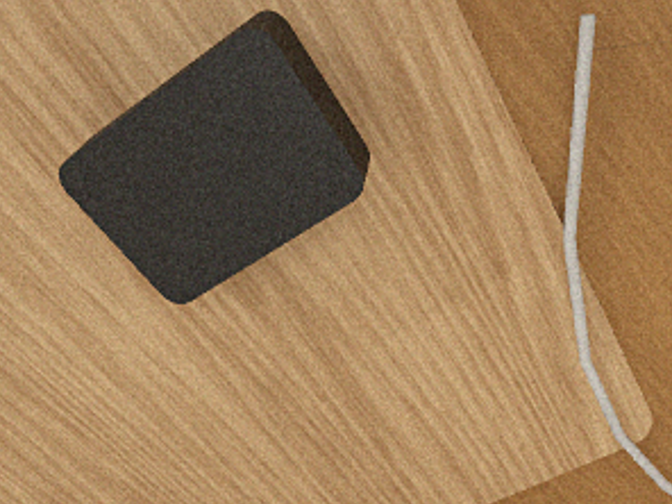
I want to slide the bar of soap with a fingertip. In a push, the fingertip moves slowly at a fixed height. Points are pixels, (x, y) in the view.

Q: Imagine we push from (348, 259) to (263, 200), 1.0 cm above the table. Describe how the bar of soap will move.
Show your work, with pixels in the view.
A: In the view, it goes mostly left.
The center of mass is at (221, 168).
The push's line passes through the center of mass.
Pushing left, through the center of mass, slides it with almost no turn.
Answer: It slides along with almost no turn.
